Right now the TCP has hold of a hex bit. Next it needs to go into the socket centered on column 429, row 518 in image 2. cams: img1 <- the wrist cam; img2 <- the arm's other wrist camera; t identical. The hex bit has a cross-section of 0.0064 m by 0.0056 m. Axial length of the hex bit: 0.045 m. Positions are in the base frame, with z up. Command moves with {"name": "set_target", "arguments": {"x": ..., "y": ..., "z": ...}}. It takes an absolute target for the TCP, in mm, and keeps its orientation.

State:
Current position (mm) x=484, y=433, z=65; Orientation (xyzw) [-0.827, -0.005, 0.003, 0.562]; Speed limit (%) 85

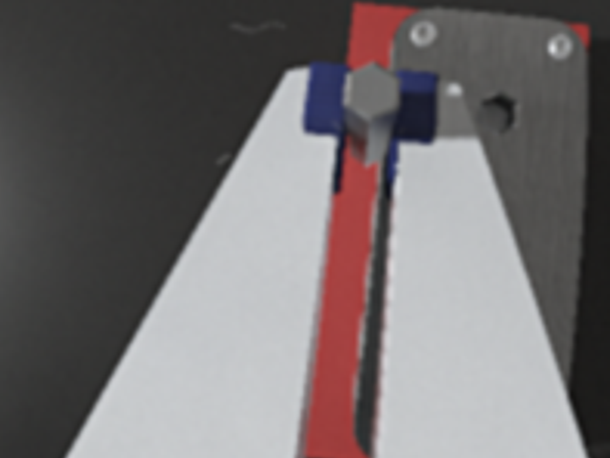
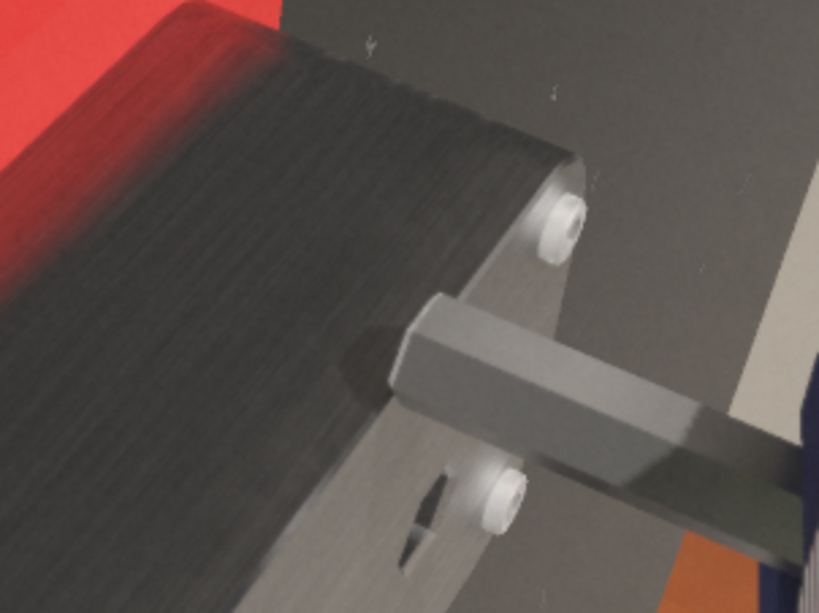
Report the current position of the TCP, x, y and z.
x=484, y=433, z=65
